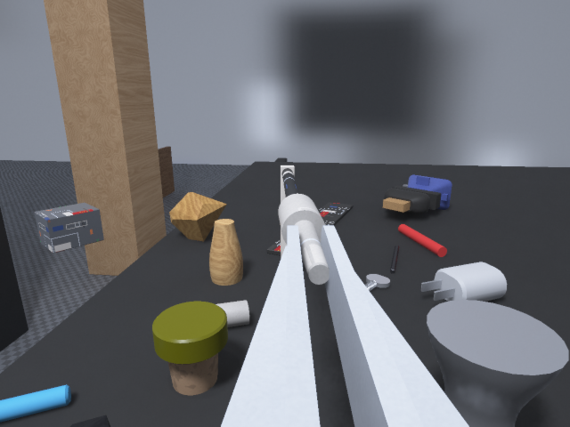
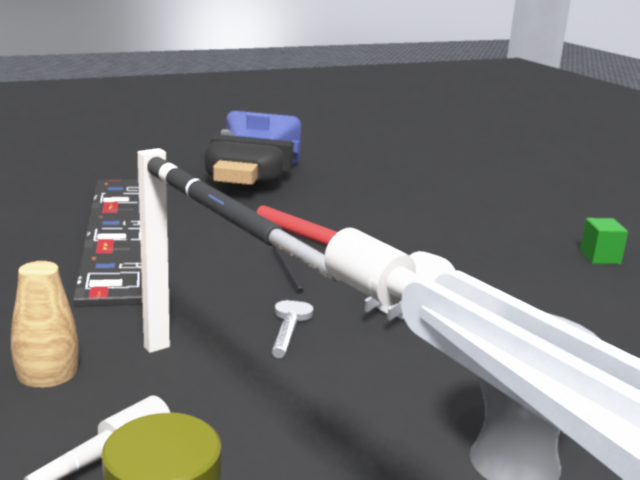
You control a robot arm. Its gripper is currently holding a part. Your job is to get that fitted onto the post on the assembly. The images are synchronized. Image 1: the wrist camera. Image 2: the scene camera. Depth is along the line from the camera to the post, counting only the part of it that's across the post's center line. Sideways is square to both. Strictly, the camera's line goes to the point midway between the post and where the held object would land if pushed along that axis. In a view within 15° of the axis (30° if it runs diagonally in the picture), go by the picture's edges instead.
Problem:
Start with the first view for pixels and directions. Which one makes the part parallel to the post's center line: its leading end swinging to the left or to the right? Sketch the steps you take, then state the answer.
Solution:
Leading end at (297, 211)
50 mm back along its center line: (316, 266)
If it were straight, that would be at (309, 265)
The difference has a component of 6.9 px to the right
At about 3.74 px/mm, that's 6.9 / 3.74 = 1.8 mm
Its back end leans asin(1.8 / 50) = 2° that way, so its leading end points to the left
So: Right
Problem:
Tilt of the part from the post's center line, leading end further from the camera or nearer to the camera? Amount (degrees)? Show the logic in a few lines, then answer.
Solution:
If it were straight, the part would be seen about 17° from end-on
It's seen about 18° from end-on
Its back end leans 18 - 17 = 1° further from the camera, so its leading end points nearer to the camera
So: 1° nearer
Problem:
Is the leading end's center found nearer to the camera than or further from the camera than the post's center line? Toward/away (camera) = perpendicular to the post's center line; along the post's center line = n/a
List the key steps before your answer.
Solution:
The first view: leading end at (297, 211), post at (299, 229)
The second view: leading end at (343, 252), post at (339, 274)
Let g be the gap along the axis, d the offset away from the first view's camera, and s the offset to the right in the first view
s ≈ 0.5 mm
In the first view it looks -7.2 mm out along the axis: 0.34 g + 0.94 d = -7.2
In the second view it looks -2.4 mm out along the axis: 0.72 g + 0.52 d + 0.46 s = -2.4
Solving: g = 2.5 mm, d = -8.6 mm
So: Nearer
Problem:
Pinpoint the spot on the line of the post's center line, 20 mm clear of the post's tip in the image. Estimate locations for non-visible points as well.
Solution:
(303, 248)
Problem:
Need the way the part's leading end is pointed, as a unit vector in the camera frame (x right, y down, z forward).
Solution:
[-0.07, -0.30, 0.95]
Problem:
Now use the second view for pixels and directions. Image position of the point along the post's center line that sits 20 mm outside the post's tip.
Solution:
(384, 300)
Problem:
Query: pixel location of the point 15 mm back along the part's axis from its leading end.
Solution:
(379, 270)
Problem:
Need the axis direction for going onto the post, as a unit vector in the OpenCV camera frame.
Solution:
[-0.61, -0.34, 0.72]
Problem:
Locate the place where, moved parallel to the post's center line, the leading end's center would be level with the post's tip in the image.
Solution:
(338, 249)
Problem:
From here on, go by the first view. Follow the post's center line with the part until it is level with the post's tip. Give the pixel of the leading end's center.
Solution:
(296, 210)
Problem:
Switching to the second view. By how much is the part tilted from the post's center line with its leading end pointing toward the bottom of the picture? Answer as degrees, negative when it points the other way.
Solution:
1
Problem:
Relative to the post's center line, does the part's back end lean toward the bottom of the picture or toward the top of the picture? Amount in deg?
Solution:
1° up
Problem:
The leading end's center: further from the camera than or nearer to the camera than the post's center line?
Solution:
Nearer
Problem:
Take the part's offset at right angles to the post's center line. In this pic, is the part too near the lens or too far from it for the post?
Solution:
Too near
